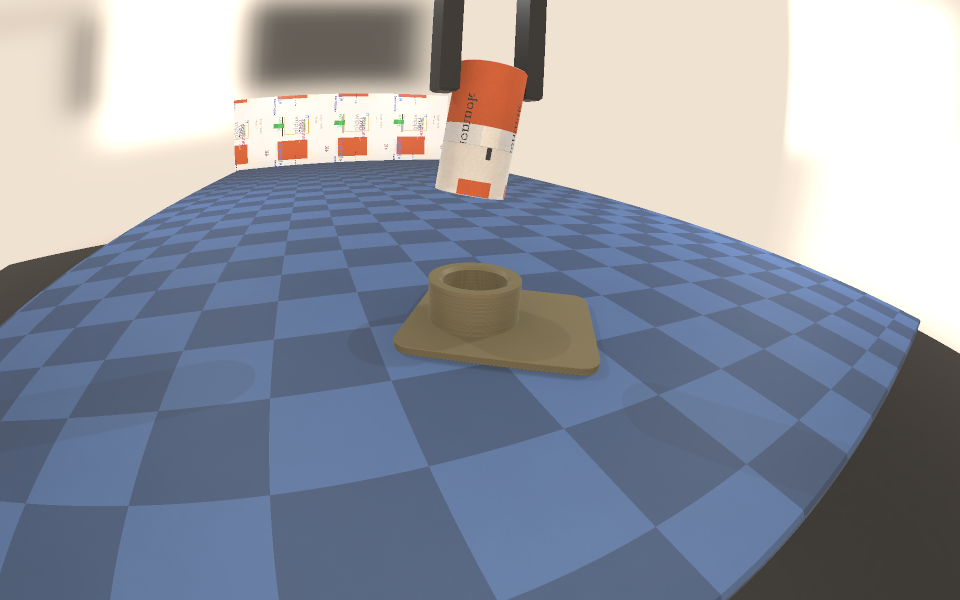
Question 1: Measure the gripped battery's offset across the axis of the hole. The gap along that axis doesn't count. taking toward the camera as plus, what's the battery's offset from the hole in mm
+6.2 mm

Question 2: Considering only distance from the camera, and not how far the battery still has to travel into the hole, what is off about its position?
It is too close to the camera

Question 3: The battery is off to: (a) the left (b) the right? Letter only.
a

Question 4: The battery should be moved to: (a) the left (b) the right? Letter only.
b

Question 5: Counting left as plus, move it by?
-4.9 mm

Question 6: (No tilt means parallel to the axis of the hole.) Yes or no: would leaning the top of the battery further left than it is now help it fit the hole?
yes

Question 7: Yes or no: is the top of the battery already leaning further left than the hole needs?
no

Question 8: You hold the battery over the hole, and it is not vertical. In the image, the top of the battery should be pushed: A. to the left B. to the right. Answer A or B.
A

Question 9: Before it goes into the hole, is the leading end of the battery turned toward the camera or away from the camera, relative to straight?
toward

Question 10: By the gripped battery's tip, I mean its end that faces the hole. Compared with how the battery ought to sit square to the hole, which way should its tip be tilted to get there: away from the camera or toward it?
Away from the camera
